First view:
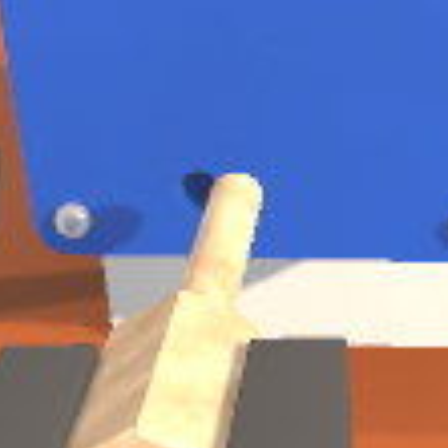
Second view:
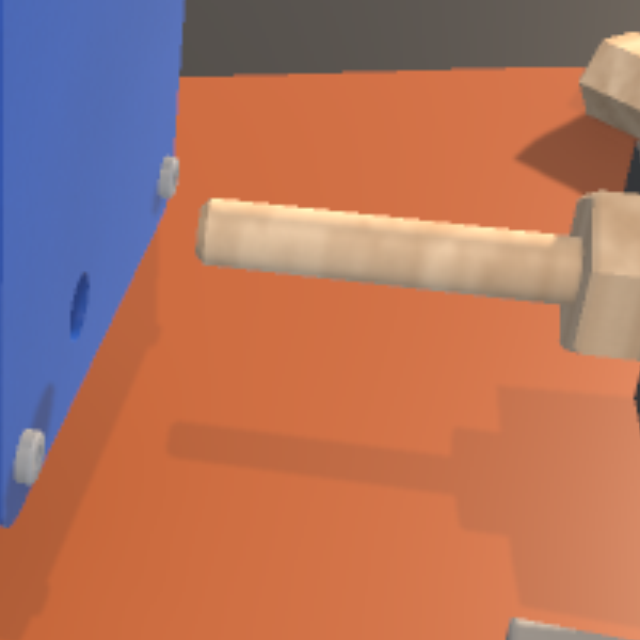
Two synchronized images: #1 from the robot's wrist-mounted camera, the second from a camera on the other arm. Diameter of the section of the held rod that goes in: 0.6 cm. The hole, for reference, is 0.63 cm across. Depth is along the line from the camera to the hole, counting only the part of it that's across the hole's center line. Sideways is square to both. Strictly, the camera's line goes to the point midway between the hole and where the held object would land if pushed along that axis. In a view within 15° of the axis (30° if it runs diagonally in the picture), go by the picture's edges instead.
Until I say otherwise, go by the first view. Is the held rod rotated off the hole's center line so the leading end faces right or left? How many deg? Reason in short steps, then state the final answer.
Leading end at (237, 191)
30 mm back along its center line: (194, 340)
If it were straight, that would be at (167, 340)
The difference has a component of 23.9 px right
At about 10.2 px/mm, that's 23.9 / 10.2 = 2.3 mm
Its tail end leans asin(2.3 / 30) = 4° that way, so its leading end points left
So: 4 degrees left
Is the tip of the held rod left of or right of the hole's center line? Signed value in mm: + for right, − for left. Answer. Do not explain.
4.0
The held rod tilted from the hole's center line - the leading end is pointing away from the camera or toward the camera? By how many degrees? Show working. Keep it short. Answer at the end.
If it were straight, the held rod would be seen about 32° from end-on
It's seen about 30° from end-on
Its tail end leans 32 - 30 = 2° toward the camera, so its leading end points away from the camera
So: 2 degrees away
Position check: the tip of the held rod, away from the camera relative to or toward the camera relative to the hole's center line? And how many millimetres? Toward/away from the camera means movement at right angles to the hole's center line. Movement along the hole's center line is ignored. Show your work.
The first view: leading end at (237, 191), hole at (200, 193)
The second view: leading end at (199, 230), hole at (79, 307)
Let g be the gap along the axis, d the offset away from the first view's camera, and s the offset to the right in the first view
s ≈ 4.0 mm
In the first view it looks -2.2 mm out along the axis: 0.54 g + 0.84 d - 0.02 s = -2.2
In the second view it looks 9.4 mm out along the axis: 0.98 g + 0.02 d + 0.21 s = 9.4
Solving: g = 8.9 mm, d = -8.2 mm
So: 8.2 mm toward
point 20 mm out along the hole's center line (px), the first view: (155, 280)
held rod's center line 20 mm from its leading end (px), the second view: (426, 255)
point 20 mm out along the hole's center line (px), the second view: (304, 345)
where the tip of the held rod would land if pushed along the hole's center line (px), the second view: (102, 215)
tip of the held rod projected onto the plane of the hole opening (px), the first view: (254, 157)
